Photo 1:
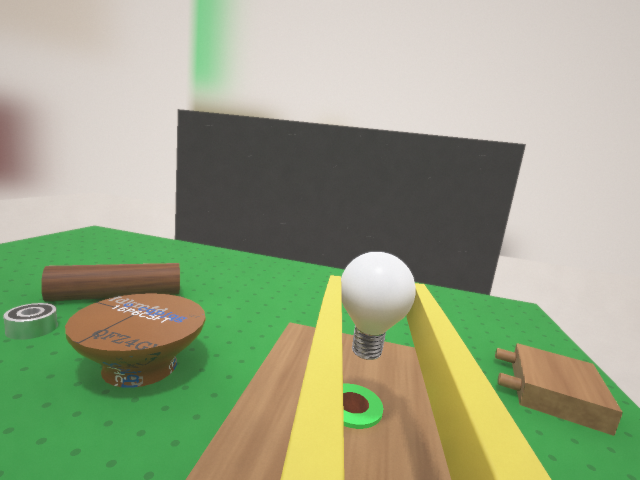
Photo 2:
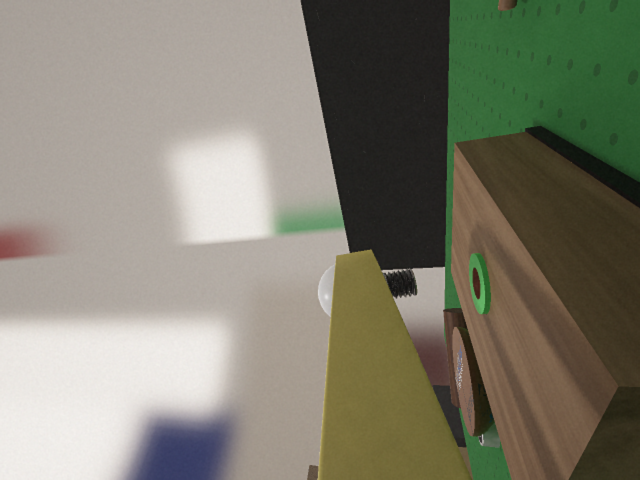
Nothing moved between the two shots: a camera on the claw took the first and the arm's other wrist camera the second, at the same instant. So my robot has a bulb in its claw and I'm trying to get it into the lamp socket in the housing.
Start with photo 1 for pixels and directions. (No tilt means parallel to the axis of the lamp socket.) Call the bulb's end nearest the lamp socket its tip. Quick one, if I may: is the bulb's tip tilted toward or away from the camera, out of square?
Away
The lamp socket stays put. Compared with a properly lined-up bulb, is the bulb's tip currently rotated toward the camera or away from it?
The tip is rotated 10° away from the camera.
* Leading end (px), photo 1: (366, 350)
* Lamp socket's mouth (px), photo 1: (353, 402)
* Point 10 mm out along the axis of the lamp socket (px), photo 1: (356, 380)
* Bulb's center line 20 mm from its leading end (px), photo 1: (374, 306)
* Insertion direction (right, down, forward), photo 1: [-0.11, 0.97, 0.23]
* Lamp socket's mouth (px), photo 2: (476, 283)
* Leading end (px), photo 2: (413, 281)
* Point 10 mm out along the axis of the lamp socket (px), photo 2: (449, 284)
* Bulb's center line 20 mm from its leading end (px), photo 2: (366, 289)
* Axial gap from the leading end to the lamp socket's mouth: 23.9 mm
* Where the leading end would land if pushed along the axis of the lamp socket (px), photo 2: (476, 279)
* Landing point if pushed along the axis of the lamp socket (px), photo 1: (358, 403)
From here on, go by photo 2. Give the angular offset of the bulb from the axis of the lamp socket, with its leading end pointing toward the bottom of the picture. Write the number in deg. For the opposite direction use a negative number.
-7
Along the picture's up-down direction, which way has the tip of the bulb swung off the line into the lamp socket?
Upward
